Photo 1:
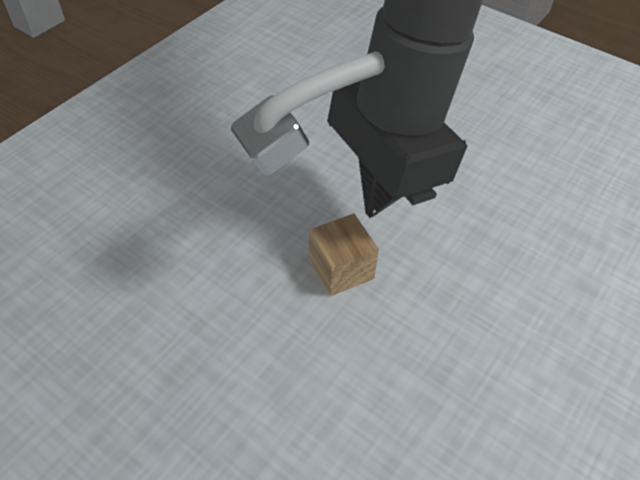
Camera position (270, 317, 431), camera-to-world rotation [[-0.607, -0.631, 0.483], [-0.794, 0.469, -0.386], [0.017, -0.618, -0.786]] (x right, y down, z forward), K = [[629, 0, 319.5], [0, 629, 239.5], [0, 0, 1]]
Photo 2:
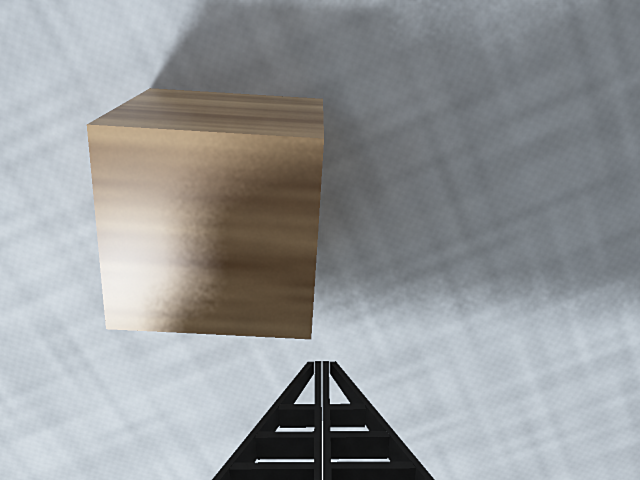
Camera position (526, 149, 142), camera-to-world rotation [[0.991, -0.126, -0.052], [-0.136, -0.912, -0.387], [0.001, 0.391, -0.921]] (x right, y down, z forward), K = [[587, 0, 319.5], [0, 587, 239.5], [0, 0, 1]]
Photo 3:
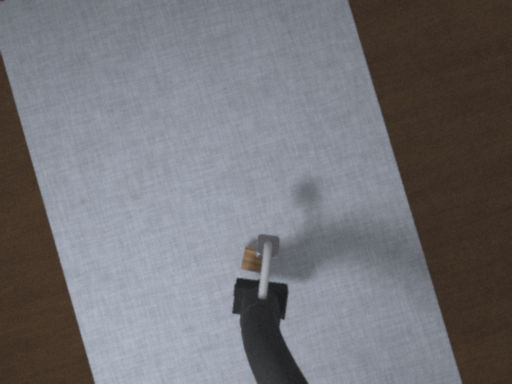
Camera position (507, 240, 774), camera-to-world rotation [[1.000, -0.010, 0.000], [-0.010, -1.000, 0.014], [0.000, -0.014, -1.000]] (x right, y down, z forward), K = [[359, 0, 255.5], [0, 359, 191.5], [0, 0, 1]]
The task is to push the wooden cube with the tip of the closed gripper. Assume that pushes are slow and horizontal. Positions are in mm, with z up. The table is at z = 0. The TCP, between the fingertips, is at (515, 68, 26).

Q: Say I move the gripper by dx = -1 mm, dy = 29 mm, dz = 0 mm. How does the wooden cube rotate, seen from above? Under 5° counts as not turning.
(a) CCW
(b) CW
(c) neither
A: a
